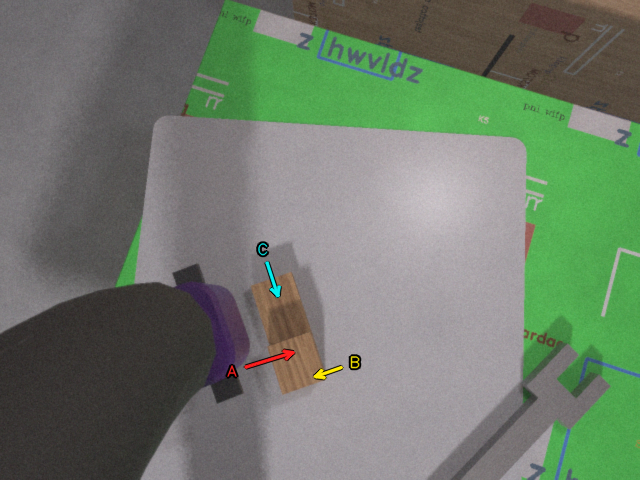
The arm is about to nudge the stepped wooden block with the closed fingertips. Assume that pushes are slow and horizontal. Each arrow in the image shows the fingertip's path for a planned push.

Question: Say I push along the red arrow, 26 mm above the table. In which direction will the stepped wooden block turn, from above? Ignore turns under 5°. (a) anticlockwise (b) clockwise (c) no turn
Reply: a

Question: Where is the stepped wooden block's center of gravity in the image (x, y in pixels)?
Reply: (290, 339)
